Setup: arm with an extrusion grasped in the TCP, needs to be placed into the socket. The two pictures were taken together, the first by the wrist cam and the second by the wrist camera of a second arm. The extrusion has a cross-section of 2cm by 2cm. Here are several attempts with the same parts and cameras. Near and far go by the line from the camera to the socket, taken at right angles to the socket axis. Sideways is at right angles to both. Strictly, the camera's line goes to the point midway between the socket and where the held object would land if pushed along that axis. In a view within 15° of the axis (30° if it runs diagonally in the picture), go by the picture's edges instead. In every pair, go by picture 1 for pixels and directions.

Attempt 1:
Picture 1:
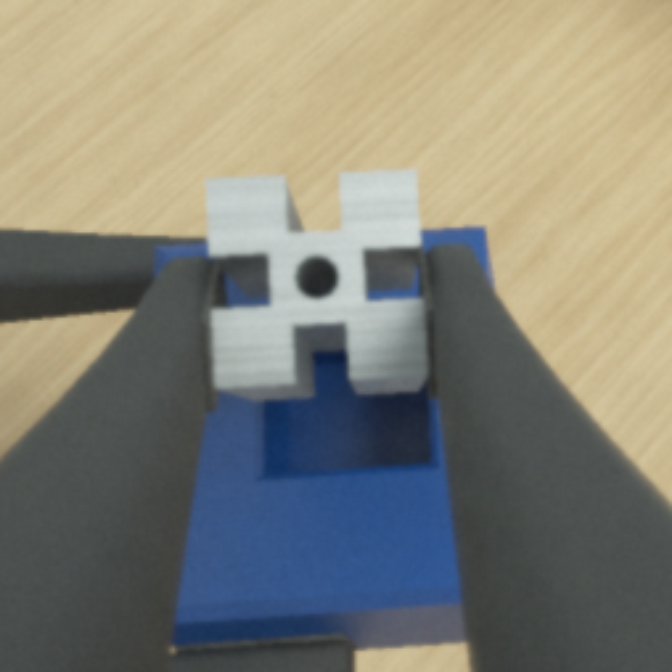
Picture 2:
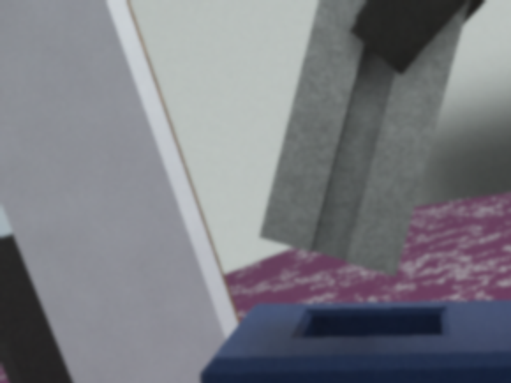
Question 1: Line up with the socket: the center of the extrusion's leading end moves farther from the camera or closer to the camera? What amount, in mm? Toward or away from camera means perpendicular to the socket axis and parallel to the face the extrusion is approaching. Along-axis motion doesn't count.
Closer, 5.6 mm
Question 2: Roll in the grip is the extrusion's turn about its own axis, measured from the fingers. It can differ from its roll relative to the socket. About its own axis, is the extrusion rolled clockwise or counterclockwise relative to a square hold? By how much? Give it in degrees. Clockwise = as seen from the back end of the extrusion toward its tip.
0°

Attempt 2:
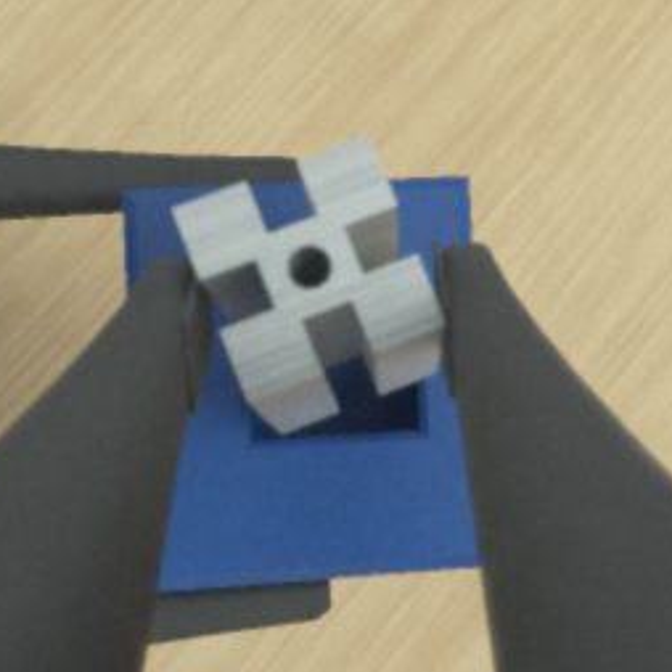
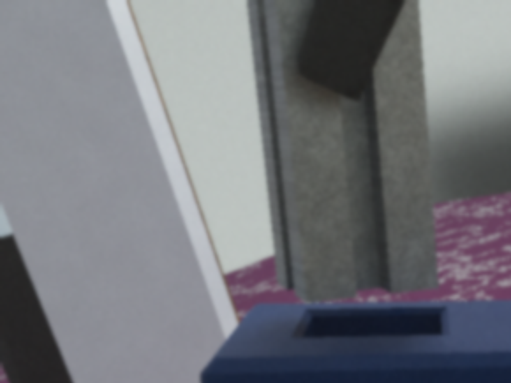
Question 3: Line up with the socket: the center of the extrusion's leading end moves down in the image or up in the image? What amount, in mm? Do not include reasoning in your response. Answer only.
Down, 2.5 mm
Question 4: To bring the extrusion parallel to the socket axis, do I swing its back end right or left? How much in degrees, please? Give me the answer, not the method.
0°
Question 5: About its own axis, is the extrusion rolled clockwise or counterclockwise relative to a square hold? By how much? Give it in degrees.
Counterclockwise, 19°

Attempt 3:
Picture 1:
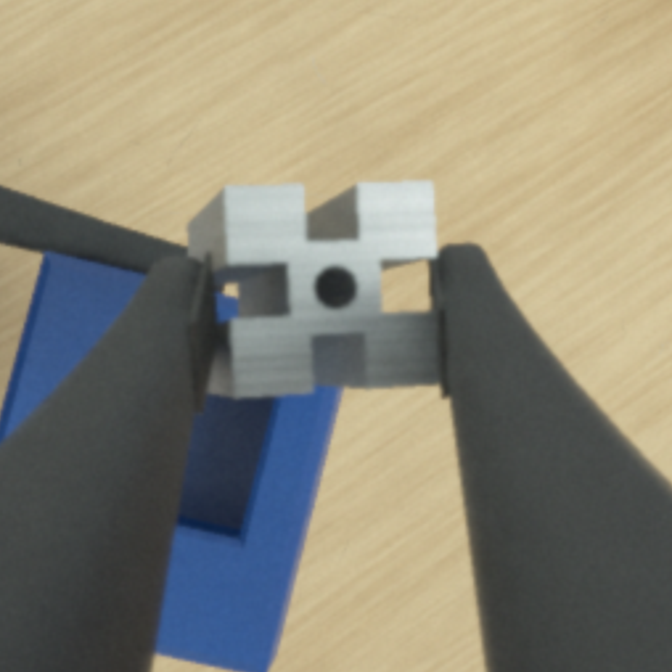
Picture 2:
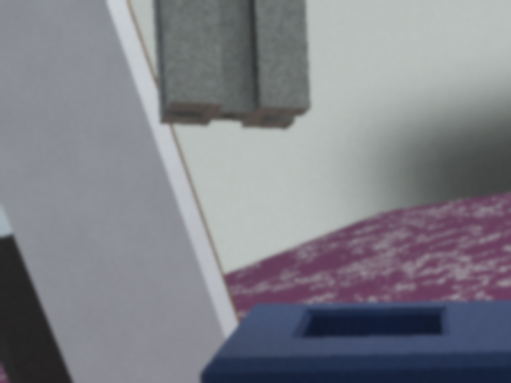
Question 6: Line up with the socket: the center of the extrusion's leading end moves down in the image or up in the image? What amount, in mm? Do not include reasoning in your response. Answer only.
Down, 17.8 mm
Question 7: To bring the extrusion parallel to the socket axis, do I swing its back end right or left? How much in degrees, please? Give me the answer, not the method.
Left, 11°
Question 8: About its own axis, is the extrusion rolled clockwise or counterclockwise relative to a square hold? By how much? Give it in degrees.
0°

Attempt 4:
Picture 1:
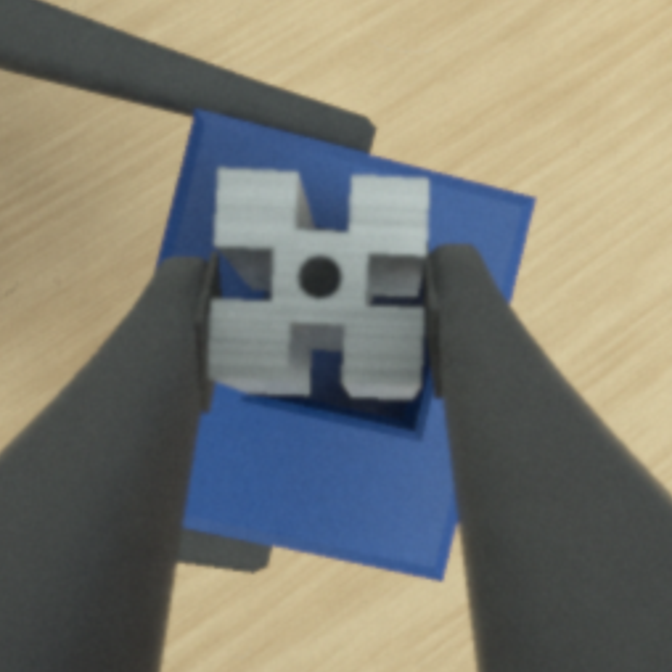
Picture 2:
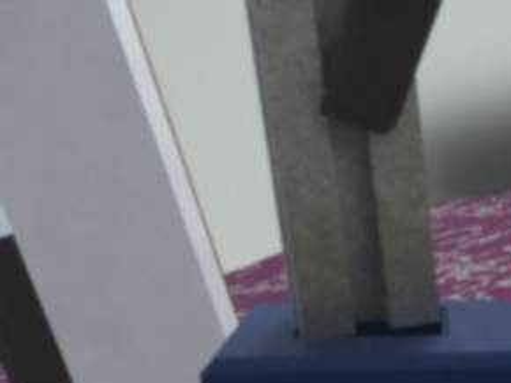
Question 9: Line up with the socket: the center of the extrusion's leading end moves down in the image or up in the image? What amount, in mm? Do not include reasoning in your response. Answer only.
Down, 2.1 mm
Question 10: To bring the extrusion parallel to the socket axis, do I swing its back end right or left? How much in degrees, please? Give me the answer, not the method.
Right, 4°
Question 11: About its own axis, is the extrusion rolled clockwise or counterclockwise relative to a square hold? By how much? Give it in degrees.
Clockwise, 6°
